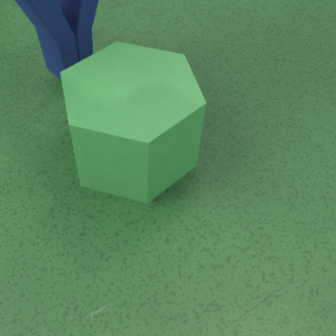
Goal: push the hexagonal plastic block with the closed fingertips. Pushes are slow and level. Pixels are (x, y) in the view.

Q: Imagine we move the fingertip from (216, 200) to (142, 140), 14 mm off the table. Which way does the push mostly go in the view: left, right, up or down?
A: left

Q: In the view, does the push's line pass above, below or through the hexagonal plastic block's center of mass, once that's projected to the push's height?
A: Through it

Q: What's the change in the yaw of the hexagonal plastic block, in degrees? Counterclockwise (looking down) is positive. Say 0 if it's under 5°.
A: 0
